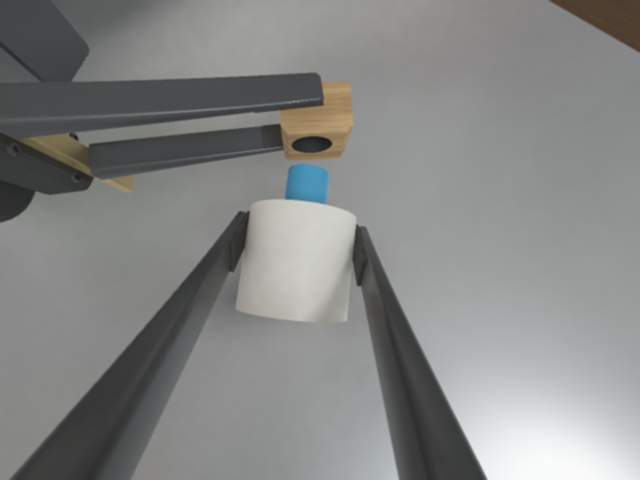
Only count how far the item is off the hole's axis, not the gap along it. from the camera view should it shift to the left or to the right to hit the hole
to the right
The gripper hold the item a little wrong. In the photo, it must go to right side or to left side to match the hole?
Right side
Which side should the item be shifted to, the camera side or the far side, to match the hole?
The far side, 2.4 mm.
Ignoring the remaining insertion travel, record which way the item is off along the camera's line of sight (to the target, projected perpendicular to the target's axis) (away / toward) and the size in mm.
Toward, 2.4 mm
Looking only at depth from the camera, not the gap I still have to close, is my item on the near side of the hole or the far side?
It's on the near side.
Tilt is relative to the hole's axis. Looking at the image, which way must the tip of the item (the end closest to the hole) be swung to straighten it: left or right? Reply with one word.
left
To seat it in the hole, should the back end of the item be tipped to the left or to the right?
right
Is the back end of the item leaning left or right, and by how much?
Left, 10°
